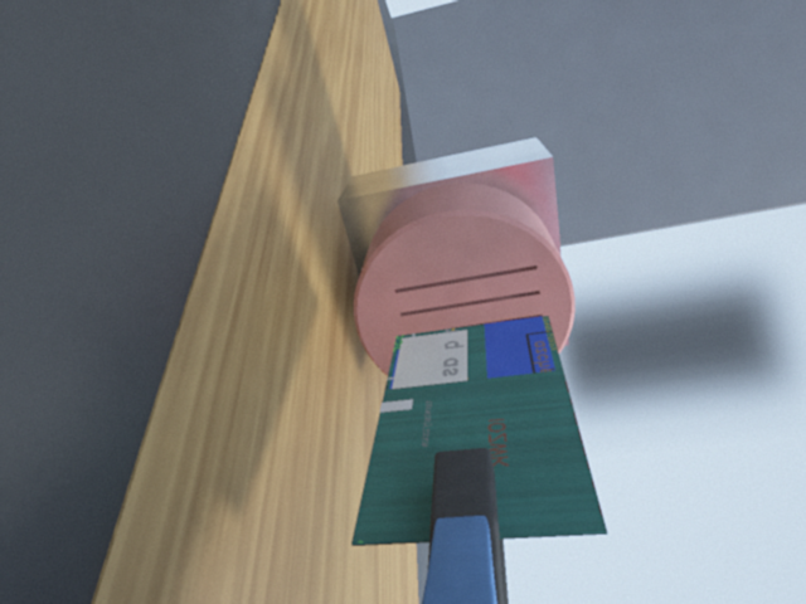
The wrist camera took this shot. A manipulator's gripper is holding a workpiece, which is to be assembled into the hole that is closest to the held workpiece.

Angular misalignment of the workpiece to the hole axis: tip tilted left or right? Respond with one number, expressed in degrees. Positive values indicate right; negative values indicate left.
2
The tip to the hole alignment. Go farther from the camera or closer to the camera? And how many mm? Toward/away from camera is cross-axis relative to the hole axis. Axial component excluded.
farther, 2 mm
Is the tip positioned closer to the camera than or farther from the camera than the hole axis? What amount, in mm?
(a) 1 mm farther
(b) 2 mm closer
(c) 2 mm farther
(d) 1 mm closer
b
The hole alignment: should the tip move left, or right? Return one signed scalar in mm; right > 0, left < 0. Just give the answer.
0
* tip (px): [470, 326]
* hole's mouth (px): [468, 303]
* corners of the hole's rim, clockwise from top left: [401, 312], [538, 290], [538, 294], [402, 316]
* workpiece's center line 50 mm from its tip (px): [471, 423]
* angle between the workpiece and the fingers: 1°
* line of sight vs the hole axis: 28°
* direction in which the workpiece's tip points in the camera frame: [0.11, -0.49, 0.86]
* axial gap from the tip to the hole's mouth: 22 mm
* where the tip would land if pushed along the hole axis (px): [467, 298]
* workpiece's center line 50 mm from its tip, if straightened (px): [479, 420]
